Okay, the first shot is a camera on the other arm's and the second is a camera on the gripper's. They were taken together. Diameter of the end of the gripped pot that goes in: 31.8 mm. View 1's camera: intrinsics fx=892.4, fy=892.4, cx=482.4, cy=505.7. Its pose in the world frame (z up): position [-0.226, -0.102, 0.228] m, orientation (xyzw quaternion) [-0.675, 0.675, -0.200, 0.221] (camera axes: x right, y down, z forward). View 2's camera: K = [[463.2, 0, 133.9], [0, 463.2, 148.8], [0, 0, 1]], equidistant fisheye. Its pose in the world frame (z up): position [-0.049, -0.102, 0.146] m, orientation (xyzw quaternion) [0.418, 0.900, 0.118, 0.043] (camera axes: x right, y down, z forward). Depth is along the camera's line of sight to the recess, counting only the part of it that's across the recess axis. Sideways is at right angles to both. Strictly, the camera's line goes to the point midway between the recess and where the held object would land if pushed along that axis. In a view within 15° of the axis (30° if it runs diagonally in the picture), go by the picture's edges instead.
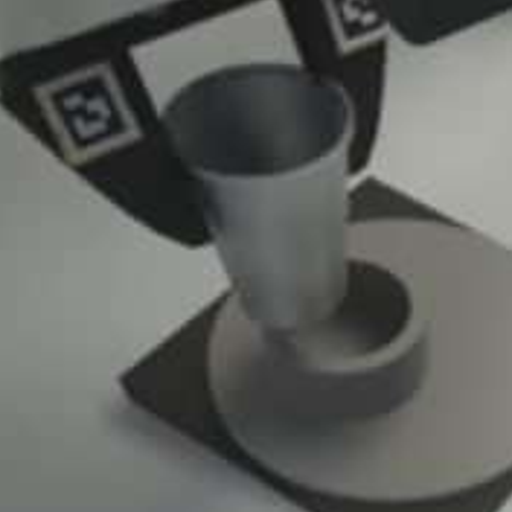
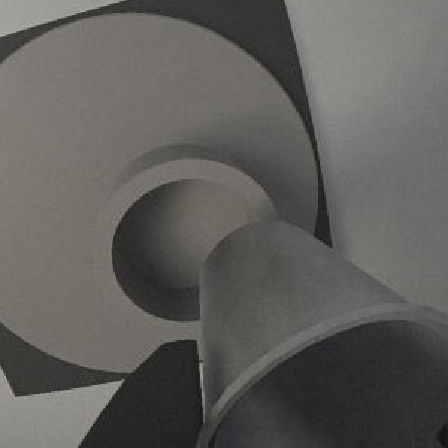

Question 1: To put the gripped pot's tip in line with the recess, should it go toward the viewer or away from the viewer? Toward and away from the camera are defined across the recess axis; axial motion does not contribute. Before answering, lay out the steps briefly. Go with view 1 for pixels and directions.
View 1: tip at [291, 288], recess at [343, 307]
View 2: tip at [263, 281], recess at [189, 254]
Let g be the gap along the axis, d the offset away from view 1's camera, and s the offset to the right in view 1
s ≈ -14.5 mm
In view 1 it looks 6.7 mm out along the axis: 0.7 g + 0.71 d + 0.03 s = 6.7
In view 2 it looks 15.3 mm across the axis (right is positive): -0.71 d - 0.71 s = 15.3
Solving: g = 17.3 mm, d = -7.0 mm
So: Away
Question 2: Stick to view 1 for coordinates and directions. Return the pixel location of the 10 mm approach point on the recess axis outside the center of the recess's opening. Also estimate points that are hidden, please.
[340, 283]
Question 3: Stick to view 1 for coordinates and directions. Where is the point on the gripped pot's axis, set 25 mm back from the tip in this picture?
[277, 219]
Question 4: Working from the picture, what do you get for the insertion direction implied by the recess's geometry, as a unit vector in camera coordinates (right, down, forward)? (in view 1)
[-0.04, 0.53, 0.85]
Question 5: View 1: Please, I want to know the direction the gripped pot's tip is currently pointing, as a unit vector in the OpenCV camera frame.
[-0.04, 0.54, 0.84]
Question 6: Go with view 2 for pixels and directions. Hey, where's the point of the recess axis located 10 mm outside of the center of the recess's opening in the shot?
[194, 269]
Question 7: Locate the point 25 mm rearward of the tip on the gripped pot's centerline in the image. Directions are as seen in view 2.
[293, 336]
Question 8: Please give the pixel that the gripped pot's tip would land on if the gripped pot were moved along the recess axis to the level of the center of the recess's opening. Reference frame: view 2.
[247, 254]
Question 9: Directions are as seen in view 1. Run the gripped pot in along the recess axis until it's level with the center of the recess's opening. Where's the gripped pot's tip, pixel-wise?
[299, 329]
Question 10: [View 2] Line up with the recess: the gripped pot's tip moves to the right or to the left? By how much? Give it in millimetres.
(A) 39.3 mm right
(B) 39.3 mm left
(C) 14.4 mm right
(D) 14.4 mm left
D
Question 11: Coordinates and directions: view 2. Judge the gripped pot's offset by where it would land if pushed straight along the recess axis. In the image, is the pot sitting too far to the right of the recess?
Yes
